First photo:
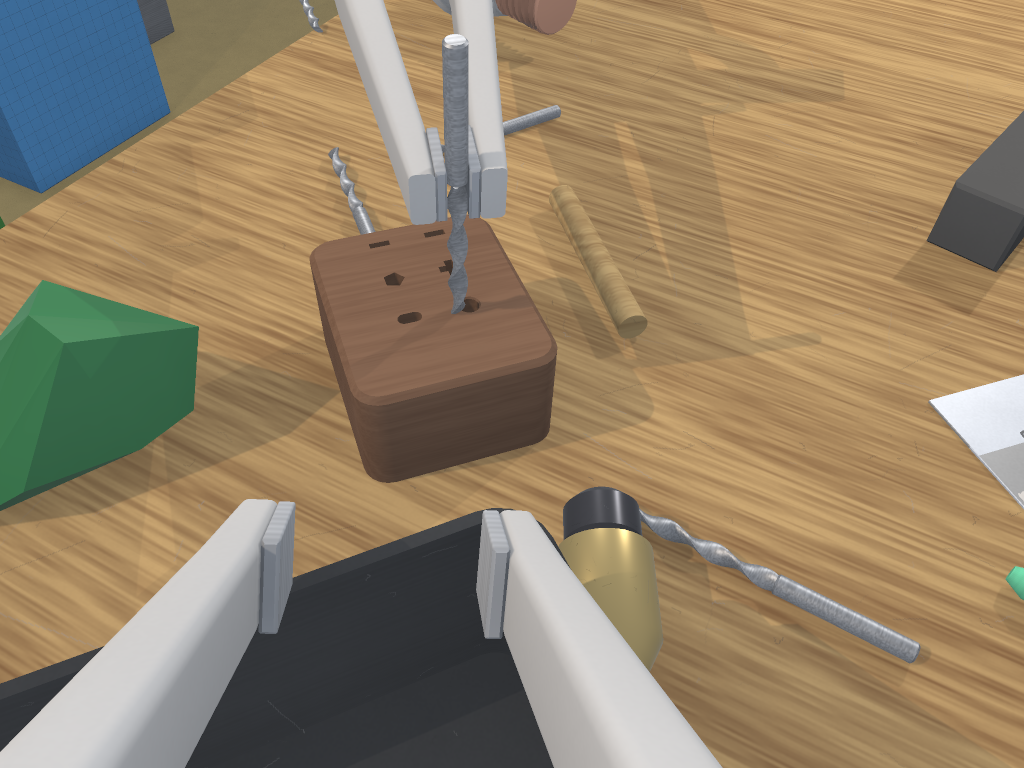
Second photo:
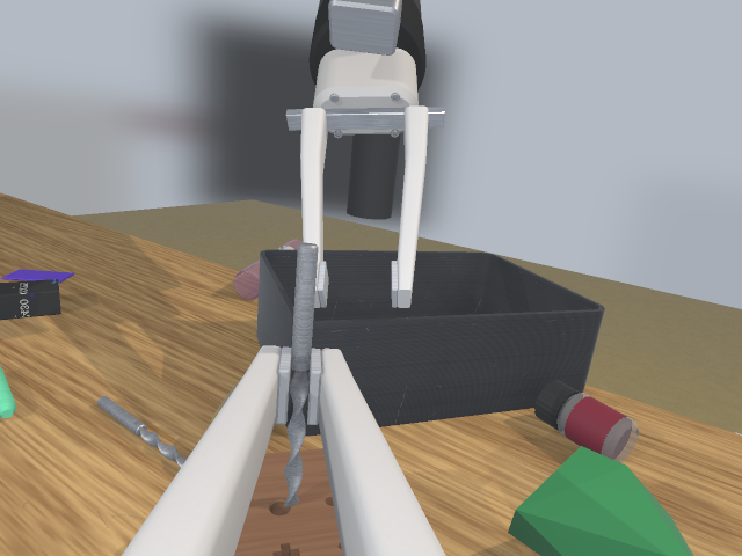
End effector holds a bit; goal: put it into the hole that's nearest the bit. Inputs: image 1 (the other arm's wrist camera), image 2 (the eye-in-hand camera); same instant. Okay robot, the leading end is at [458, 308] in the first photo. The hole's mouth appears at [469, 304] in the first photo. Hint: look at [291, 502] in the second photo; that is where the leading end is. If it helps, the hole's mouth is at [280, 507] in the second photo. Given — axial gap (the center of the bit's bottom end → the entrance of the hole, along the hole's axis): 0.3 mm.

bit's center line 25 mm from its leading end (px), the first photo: [457, 231]
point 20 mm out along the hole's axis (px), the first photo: [468, 240]
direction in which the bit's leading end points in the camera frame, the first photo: [-0.04, 0.62, 0.79]
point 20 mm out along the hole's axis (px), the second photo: [283, 443]
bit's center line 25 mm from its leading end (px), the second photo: [297, 419]
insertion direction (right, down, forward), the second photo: [-0.10, 0.95, 0.29]
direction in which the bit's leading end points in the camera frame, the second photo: [-0.09, 0.97, 0.22]
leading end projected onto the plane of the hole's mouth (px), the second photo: [291, 503]
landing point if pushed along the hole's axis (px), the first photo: [458, 309]
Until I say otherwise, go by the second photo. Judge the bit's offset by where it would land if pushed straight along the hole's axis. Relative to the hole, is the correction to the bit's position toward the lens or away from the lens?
Toward the lens
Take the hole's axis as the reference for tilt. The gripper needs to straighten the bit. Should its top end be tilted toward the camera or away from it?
toward
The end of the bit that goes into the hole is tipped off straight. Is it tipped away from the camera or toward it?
toward
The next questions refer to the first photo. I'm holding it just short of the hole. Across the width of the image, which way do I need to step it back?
To the right.
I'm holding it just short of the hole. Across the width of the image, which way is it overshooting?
To the left.
